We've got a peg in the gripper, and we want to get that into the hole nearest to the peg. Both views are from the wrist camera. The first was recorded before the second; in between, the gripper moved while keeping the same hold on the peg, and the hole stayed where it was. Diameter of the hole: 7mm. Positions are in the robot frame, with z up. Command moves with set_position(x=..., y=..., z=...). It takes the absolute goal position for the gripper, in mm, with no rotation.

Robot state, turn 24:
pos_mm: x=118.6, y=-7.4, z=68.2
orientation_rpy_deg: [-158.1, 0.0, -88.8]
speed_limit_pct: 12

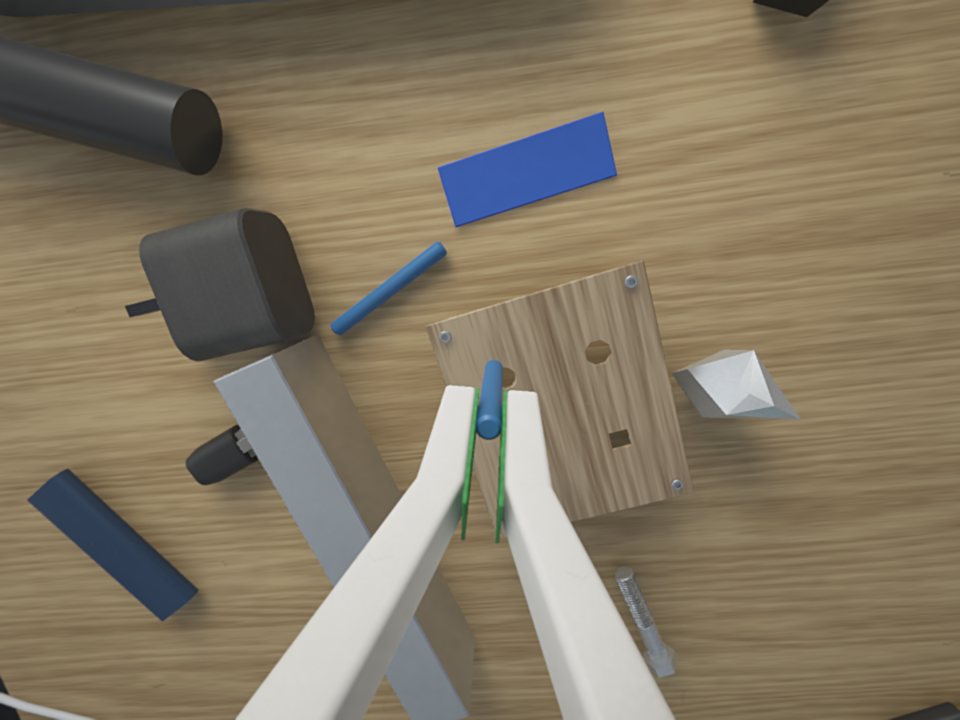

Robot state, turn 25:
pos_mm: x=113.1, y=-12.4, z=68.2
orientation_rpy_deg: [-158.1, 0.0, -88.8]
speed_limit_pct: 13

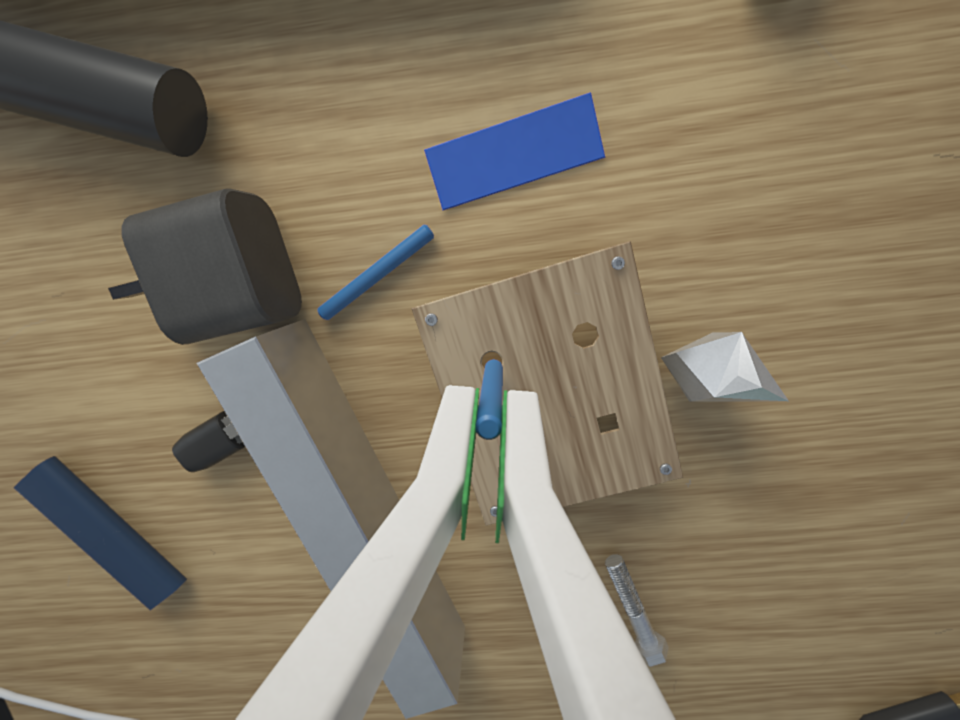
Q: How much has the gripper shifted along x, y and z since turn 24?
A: x=-5.5, y=-5.0, z=0.0
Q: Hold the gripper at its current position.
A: set_position(x=113.1, y=-12.4, z=68.2)
